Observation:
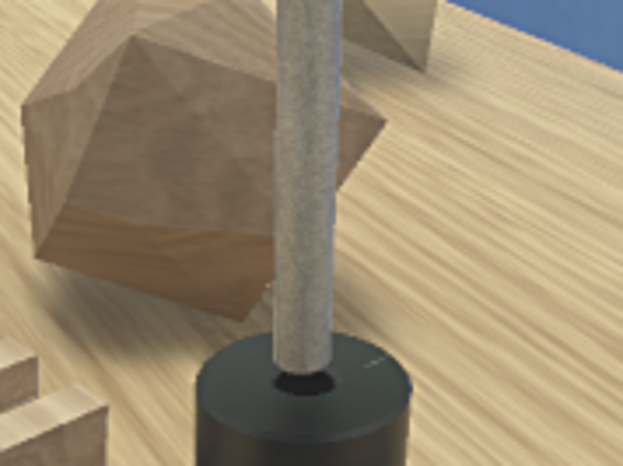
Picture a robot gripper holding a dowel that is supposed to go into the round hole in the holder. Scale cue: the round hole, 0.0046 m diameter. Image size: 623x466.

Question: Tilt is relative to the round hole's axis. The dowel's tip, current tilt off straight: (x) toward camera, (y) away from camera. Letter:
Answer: y

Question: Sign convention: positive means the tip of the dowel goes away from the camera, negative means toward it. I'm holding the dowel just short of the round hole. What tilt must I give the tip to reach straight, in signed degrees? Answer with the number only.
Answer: -3.7

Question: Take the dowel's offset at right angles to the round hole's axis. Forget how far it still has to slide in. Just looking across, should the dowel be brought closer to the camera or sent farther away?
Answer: farther away

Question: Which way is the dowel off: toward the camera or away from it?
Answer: Toward the camera, 1.8 mm.

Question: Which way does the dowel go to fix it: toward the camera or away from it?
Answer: Away from the camera, 1.8 mm.
